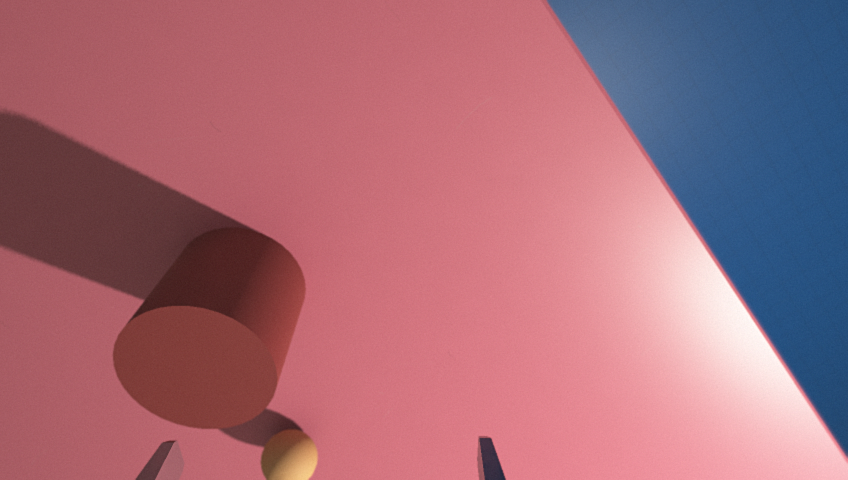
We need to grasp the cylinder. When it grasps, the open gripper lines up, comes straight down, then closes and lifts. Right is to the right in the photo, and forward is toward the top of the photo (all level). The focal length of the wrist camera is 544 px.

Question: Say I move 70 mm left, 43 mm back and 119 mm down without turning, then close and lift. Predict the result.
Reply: It's held firmly, and lifts cleanly.

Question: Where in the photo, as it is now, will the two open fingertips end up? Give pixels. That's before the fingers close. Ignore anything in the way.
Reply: (149, 318) and (310, 316)

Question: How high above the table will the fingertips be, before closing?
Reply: 24 mm

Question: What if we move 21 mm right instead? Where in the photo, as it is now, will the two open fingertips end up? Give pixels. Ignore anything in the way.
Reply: (258, 451) and (554, 446)

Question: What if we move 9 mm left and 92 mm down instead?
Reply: (243, 272) and (435, 270)

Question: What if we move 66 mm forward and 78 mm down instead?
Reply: (228, 128) and (463, 125)
